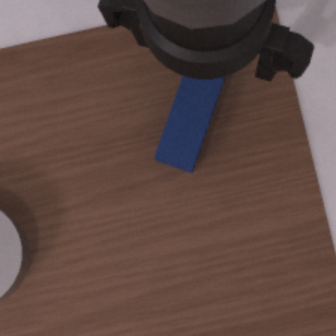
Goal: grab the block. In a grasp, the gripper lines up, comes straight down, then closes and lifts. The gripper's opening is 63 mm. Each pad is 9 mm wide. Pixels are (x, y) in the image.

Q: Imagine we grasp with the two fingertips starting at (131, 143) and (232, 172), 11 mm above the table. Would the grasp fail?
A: No.
